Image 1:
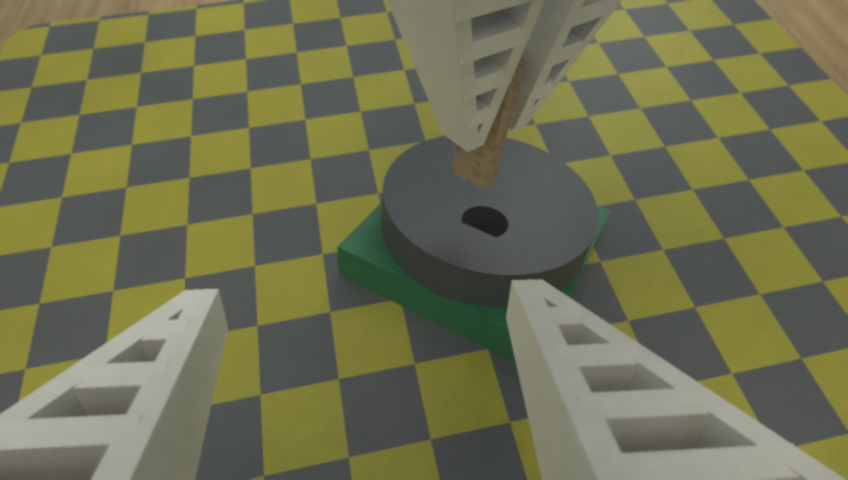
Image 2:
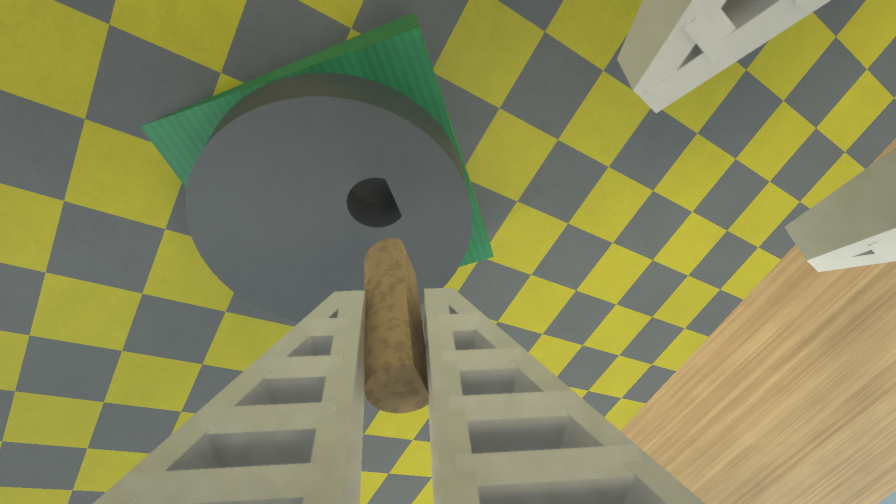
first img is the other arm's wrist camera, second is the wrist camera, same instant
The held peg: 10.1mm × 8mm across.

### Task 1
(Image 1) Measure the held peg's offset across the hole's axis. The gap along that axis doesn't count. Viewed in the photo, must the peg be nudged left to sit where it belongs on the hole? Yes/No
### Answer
No
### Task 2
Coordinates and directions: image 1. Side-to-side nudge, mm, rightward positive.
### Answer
4.8 mm
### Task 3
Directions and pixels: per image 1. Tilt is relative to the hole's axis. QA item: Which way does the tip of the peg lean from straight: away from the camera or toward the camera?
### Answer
The tip leans 3.5° away from the camera.
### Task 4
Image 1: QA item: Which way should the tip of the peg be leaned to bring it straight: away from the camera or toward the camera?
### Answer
The tip should be leaned 3.5° toward the camera.
